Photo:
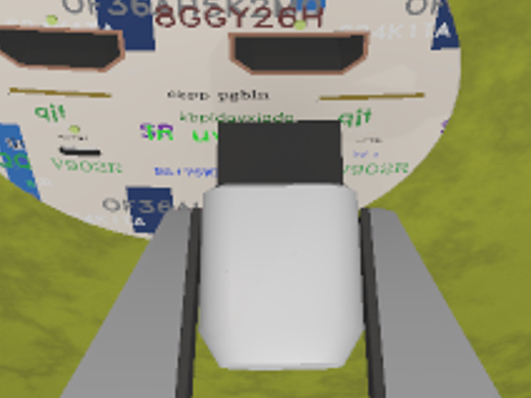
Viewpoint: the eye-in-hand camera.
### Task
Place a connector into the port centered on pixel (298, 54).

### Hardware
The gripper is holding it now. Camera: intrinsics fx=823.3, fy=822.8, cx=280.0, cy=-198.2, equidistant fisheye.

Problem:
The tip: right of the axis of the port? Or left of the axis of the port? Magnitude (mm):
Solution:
4 mm left

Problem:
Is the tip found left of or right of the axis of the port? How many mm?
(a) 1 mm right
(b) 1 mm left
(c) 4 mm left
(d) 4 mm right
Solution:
c

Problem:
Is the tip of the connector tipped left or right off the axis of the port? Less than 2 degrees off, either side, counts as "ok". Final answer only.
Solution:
ok

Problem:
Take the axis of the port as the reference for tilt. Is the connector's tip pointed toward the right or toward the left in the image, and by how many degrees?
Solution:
Toward the right, 1.6°

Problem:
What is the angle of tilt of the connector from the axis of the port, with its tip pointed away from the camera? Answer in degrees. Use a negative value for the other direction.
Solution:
-18.3

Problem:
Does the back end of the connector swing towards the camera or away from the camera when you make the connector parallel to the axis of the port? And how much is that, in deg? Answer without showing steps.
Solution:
18.3 degrees towards

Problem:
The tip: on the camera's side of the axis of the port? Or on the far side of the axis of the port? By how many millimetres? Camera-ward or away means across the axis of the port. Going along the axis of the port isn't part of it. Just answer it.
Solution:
15 mm to the far side

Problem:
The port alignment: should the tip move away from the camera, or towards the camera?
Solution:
Towards
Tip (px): (279, 128)
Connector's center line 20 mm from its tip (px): (280, 233)
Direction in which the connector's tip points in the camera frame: [-0.01, -0.70, 0.71]
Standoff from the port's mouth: 5 mm
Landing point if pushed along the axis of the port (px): (278, 110)
